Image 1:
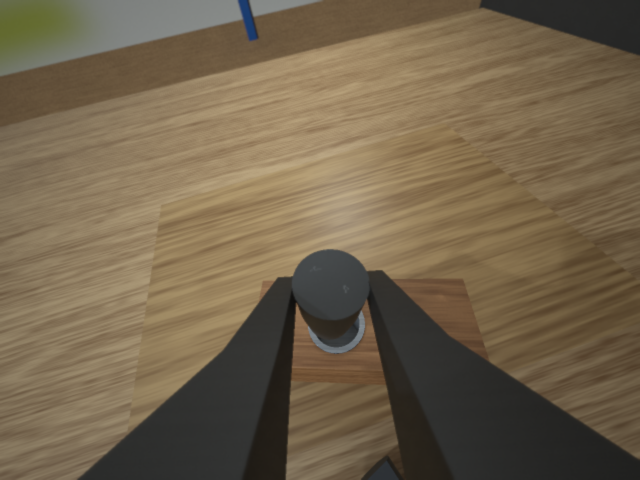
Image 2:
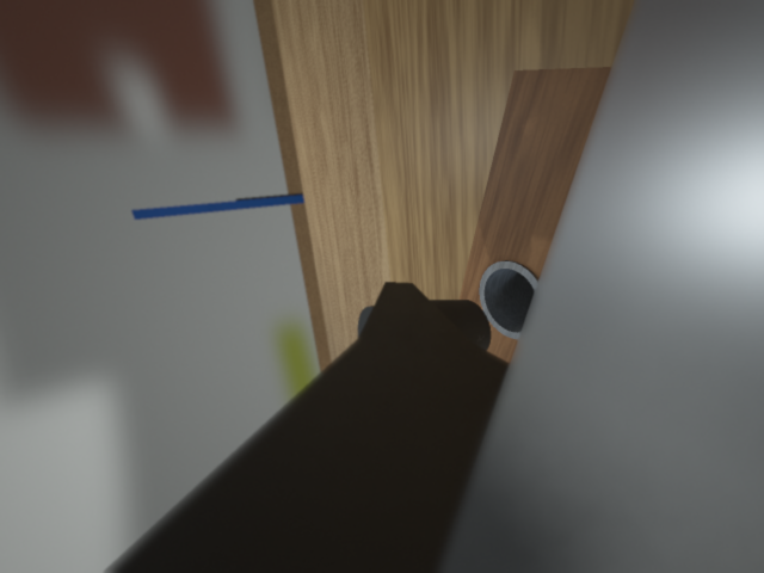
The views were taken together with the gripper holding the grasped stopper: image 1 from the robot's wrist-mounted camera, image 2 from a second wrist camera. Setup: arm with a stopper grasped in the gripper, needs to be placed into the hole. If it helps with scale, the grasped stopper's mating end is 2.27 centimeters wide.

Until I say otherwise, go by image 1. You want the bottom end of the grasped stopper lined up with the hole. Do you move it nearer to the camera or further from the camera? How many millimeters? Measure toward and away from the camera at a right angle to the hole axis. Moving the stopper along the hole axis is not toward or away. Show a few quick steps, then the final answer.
Image 1: leading end at (329, 316), hole at (336, 322)
Image 2: leading end at (468, 327), hole at (508, 300)
Let g be the gap along the axis, d the offset away from image 1's camera, and s the offset to the right in image 1
s ≈ -2.4 mm
In image 1 it looks 2.7 mm out along the axis: 0.3 g + 0.95 d + 0.03 s = 2.7
In image 2 it looks 14.1 mm out along the axis: 0.7 g + 0.59 d - 0.39 s = 14.1
Solving: g = 22.3 mm, d = -4.1 mm
Answer: Further, 4.1 mm
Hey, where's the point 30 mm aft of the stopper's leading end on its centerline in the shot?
(330, 285)
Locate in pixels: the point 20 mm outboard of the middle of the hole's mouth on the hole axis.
(332, 308)
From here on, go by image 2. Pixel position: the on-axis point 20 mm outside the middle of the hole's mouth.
(465, 314)
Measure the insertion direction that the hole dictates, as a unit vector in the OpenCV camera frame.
[0.89, -0.21, 0.40]
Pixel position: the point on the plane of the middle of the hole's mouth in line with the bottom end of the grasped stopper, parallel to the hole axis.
(517, 310)
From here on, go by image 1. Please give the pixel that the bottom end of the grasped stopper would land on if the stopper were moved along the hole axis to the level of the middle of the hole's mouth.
(333, 331)
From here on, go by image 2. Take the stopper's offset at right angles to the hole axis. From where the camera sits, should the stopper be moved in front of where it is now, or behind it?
behind
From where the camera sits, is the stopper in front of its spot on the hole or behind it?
in front
